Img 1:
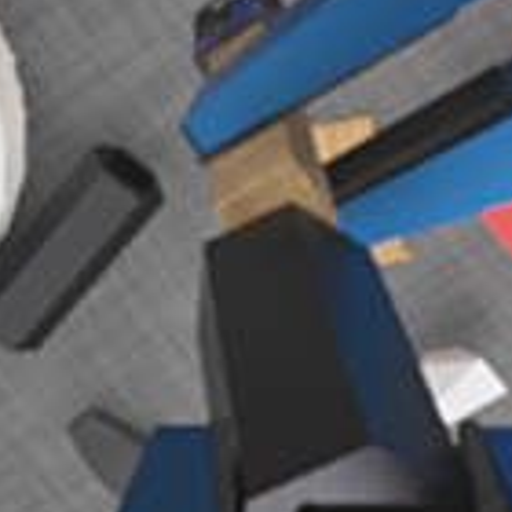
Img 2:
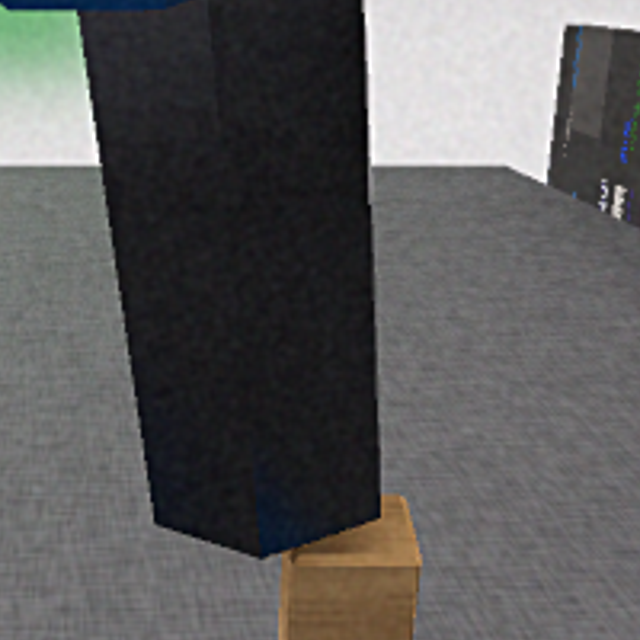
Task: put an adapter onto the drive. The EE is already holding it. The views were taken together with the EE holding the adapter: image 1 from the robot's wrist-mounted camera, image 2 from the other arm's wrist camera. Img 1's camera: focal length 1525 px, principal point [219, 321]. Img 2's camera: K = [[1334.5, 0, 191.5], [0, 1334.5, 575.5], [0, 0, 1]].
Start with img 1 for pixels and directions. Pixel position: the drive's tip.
[277, 222]

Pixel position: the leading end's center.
[282, 289]

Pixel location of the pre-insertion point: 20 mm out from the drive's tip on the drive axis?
[287, 288]

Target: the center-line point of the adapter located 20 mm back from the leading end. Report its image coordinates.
[308, 382]

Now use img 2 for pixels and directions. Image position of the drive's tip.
[351, 523]

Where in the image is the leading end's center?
[270, 489]

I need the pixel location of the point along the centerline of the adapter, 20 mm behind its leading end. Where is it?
[248, 238]

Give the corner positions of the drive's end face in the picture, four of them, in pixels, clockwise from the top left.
[291, 494], [400, 494], [414, 555], [299, 555]

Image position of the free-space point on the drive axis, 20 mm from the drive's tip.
[372, 268]

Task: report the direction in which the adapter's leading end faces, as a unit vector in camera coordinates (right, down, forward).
[0.11, 0.81, 0.58]

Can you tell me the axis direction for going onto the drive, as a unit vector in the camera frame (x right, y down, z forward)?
[0.00, 0.82, 0.57]

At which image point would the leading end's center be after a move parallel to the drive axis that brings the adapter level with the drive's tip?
[270, 501]

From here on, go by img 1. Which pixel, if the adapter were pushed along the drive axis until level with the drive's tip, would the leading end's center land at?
[282, 286]

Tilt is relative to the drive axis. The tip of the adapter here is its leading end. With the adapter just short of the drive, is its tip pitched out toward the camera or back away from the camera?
Out toward the camera

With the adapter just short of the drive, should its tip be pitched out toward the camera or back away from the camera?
Back away from the camera

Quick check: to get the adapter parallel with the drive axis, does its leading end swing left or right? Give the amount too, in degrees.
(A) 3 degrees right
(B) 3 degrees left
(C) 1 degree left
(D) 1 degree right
A

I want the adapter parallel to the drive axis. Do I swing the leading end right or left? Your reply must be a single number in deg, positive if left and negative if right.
-3

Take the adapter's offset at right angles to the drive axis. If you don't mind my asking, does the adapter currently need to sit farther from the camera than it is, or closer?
closer

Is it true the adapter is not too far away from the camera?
No
